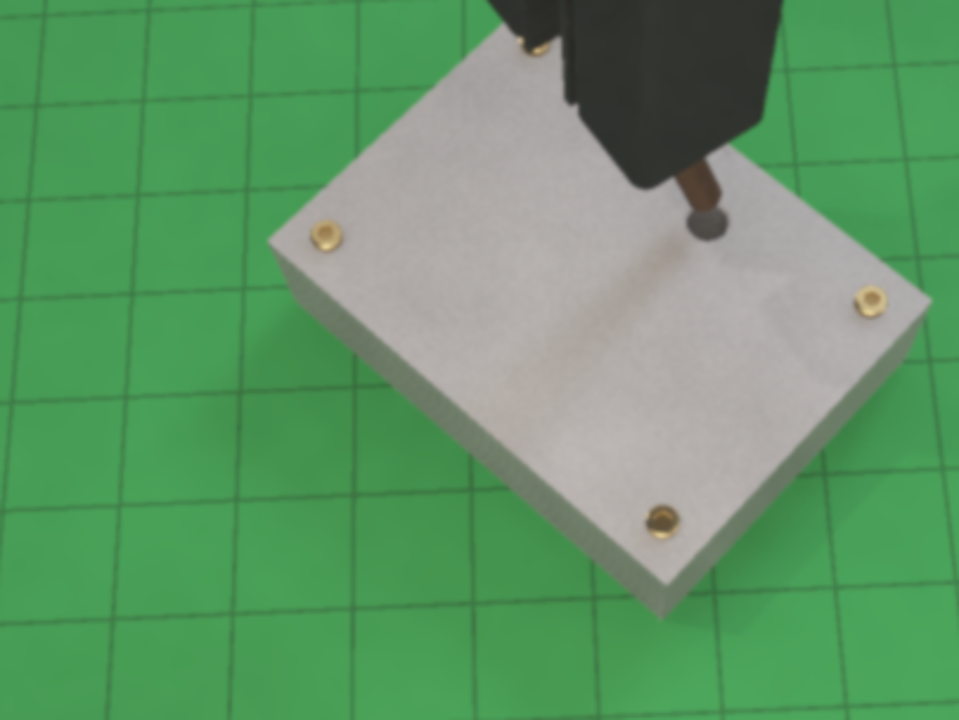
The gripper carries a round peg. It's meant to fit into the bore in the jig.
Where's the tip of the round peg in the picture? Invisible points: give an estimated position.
(705, 197)
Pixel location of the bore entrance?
(707, 221)
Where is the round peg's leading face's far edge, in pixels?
(706, 184)
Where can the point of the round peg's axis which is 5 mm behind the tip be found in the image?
(695, 179)
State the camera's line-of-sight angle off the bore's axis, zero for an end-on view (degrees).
31
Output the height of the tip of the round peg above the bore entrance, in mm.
3.8
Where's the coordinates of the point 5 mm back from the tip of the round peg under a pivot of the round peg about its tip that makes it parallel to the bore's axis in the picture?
(708, 174)
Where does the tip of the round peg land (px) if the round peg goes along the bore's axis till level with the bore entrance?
(703, 213)
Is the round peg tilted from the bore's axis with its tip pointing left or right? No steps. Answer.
Right
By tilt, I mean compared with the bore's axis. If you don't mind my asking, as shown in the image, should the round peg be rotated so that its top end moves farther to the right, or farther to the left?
Its top end should move 17° farther to the right.
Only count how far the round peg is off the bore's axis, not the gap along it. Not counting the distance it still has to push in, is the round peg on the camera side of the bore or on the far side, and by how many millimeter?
On the far side, 1.1 mm.
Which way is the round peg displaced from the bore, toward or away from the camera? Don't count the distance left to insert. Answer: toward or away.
away
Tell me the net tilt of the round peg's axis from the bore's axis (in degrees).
18
